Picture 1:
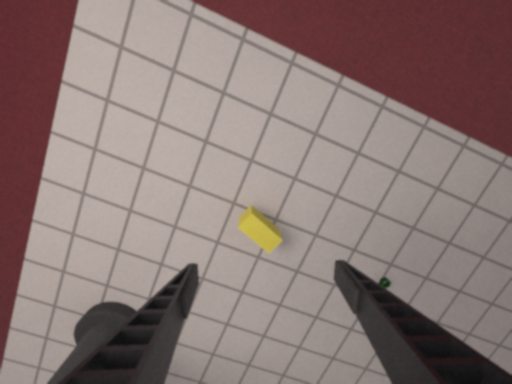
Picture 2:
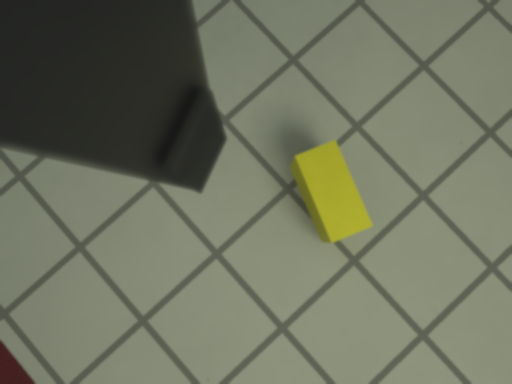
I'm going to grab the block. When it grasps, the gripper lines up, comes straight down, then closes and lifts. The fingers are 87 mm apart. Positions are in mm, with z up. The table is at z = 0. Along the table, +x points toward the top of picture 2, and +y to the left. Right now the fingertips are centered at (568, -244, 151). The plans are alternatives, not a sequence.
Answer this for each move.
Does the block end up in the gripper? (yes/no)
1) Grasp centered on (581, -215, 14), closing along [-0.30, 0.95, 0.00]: no
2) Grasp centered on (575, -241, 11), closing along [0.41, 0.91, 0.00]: no
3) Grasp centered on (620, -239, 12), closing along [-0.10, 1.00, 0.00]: no
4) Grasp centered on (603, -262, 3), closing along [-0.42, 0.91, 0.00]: yes
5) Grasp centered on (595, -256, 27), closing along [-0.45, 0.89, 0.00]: yes
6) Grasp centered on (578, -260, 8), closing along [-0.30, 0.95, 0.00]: yes
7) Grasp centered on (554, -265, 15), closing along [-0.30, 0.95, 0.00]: no
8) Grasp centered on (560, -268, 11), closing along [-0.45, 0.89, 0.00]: no
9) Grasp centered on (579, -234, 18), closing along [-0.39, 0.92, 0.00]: yes
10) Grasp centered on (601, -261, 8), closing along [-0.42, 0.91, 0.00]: yes
